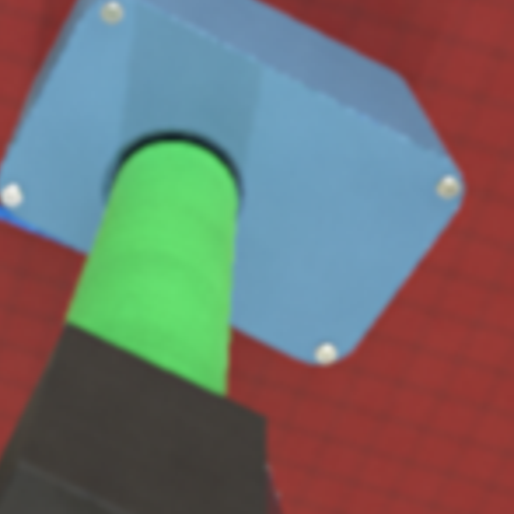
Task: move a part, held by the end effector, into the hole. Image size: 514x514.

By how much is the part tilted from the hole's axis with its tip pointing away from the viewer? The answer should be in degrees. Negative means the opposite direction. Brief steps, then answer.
Tip at (174, 200)
50 mm back along its center line: (151, 309)
If it were straight, that would be at (172, 322)
The difference has a component of 10.9 px toward the viewer
At about 4.61 px/mm, that's 10.9 / 4.61 = 2.4 mm
Its rear end leans asin(2.4 / 50) = 3° that way, so its tip points away from the viewer
Final answer: +3
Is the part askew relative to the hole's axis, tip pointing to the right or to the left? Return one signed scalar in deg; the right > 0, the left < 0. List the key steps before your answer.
Tip at (174, 200)
50 mm back along its center line: (151, 309)
If it were straight, that would be at (172, 322)
The difference has a component of 21.2 px to the left
At about 5.37 px/mm, that's 21.2 / 5.37 = 3.9 mm
Its rear end leans asin(3.9 / 50) = 4° that way, so its tip points to the right
Final answer: +4
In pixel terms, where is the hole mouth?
(172, 193)
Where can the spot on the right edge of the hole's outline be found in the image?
(235, 195)
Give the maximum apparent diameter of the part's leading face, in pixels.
125
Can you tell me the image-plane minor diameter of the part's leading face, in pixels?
112
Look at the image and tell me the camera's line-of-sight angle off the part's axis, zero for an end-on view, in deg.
24
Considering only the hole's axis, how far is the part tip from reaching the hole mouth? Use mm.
1.5 mm
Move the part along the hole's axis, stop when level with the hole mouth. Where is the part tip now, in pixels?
(174, 198)
